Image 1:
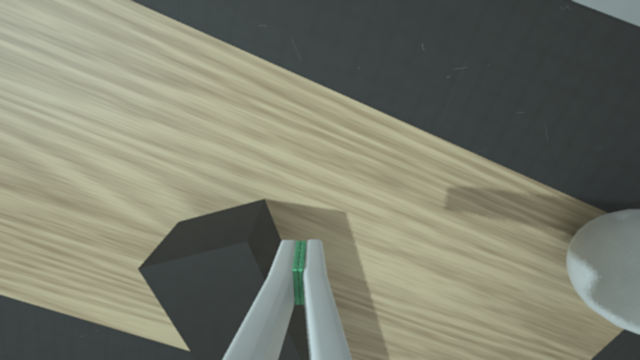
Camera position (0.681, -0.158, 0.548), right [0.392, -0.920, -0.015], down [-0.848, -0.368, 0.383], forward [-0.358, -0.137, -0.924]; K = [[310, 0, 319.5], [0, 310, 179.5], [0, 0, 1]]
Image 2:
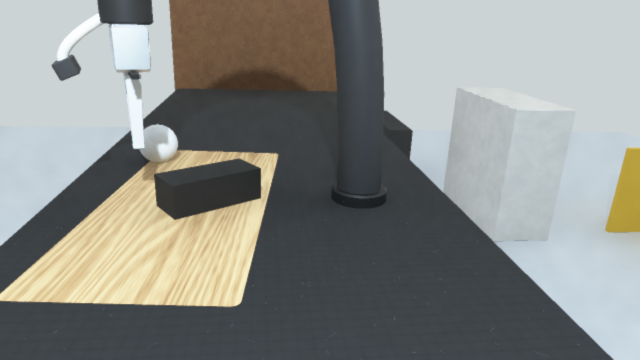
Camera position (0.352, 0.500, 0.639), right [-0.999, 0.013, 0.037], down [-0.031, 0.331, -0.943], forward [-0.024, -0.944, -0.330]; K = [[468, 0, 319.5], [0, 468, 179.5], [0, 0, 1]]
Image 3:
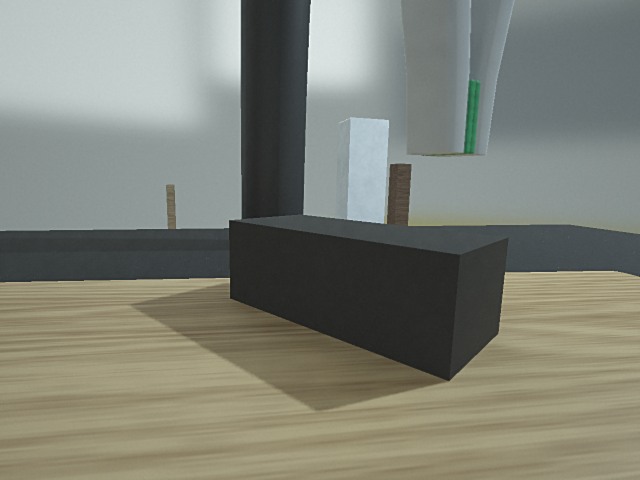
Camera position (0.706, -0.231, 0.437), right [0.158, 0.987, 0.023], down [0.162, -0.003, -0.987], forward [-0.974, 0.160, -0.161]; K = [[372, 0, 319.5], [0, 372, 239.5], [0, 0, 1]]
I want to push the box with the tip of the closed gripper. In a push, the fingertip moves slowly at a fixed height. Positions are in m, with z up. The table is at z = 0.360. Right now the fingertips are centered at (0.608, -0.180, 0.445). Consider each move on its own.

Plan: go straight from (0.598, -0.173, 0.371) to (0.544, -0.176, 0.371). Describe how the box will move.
It slides, and turns counterclockwise by about 15° (seen from above).

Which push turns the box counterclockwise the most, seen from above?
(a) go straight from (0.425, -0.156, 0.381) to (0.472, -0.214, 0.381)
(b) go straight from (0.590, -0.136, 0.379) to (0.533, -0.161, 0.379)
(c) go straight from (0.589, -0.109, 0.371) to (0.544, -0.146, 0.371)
(a)

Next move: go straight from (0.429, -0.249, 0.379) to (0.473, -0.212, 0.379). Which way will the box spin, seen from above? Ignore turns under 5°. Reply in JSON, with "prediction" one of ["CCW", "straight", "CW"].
{"prediction": "straight"}

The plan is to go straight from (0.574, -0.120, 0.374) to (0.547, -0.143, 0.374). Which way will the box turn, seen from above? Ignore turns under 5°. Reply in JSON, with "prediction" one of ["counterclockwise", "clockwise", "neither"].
{"prediction": "neither"}

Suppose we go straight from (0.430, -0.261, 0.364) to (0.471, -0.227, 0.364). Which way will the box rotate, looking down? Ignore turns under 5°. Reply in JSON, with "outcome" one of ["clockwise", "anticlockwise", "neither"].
{"outcome": "neither"}

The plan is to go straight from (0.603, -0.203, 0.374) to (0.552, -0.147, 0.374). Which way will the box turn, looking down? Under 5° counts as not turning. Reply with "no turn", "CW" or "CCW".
CCW
